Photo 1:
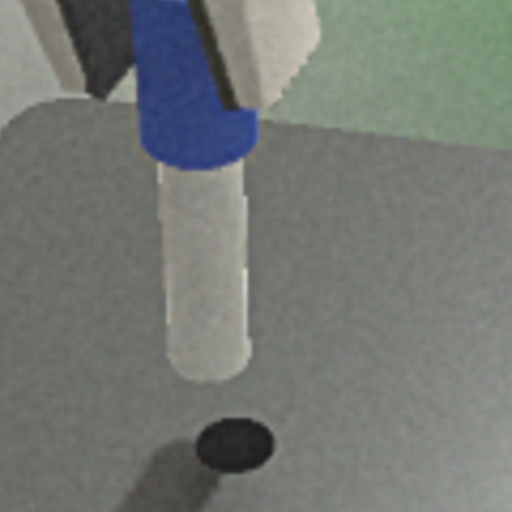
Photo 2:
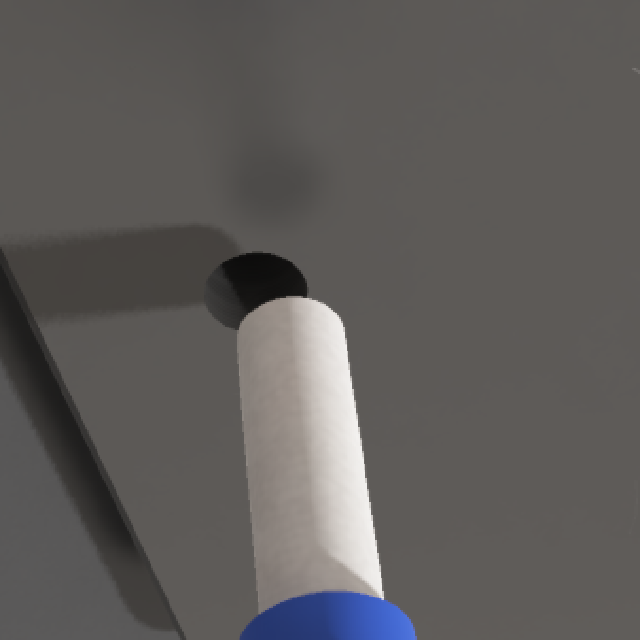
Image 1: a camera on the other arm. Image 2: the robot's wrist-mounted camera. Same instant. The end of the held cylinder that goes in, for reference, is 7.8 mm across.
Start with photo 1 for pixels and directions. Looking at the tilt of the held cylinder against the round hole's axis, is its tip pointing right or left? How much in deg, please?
Left, 1°
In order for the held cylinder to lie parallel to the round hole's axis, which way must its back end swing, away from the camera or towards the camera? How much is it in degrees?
0°
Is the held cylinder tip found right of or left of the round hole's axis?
Left
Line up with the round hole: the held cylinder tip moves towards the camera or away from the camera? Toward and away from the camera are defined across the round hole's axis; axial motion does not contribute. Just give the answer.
Towards
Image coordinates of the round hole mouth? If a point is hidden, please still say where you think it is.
[235, 445]
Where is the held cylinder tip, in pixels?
[209, 363]
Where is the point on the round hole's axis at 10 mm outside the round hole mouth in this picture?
[230, 371]
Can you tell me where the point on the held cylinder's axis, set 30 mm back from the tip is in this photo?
[198, 118]
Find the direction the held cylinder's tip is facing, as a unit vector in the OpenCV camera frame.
[0.01, 0.70, 0.72]
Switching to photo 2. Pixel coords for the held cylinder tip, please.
[289, 327]
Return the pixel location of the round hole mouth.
[255, 293]
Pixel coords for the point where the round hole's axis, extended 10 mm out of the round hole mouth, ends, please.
[263, 382]
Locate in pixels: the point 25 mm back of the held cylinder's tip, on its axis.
[321, 601]
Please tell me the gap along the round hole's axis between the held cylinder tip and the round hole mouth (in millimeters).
8.1 mm
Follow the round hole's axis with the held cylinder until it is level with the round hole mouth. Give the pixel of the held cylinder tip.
[281, 257]
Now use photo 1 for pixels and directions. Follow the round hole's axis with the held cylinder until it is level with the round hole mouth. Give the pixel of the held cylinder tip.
[213, 422]
